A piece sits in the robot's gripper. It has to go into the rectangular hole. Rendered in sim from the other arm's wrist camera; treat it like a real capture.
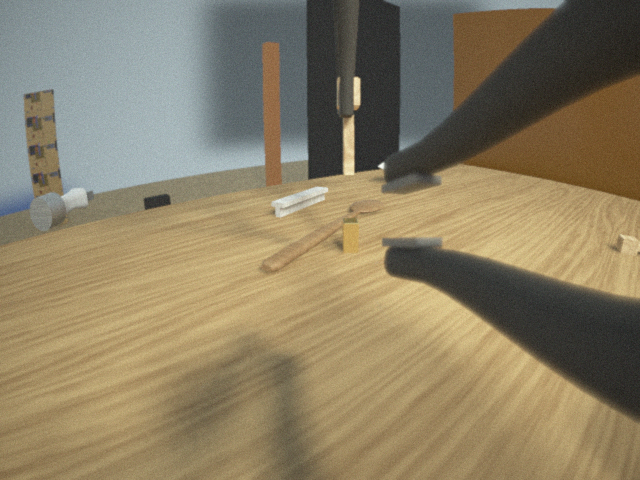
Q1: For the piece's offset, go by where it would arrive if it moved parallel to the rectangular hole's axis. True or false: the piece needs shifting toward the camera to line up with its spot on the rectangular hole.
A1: False
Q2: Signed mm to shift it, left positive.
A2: -1 mm
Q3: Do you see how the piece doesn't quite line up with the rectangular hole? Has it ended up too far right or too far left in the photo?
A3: It's ended up too far left.
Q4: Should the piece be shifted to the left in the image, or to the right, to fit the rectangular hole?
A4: It should be shifted to the right.
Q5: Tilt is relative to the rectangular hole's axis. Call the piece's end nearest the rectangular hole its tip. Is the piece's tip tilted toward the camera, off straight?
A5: Yes.
